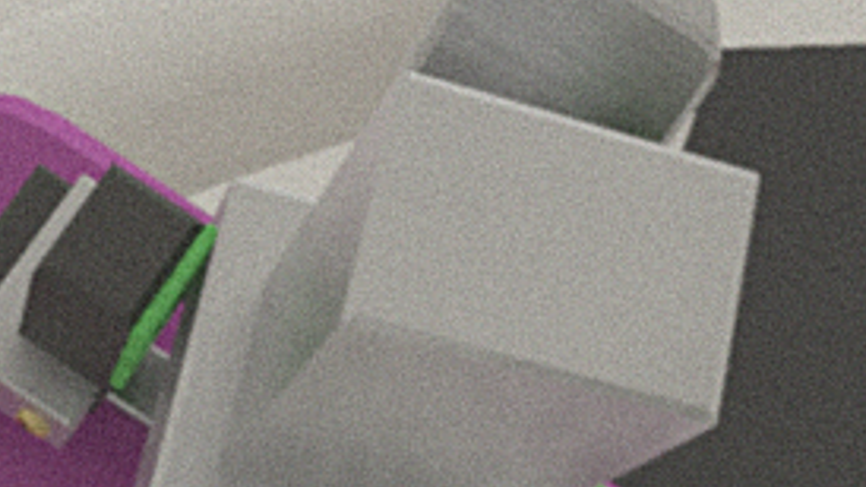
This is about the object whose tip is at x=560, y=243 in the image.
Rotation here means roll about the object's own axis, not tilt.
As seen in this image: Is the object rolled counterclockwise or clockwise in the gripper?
counterclockwise

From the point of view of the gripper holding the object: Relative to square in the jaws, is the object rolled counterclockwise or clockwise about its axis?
clockwise

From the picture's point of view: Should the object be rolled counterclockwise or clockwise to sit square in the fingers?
clockwise

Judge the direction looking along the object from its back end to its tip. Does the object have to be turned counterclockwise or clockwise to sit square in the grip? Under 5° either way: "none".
counterclockwise
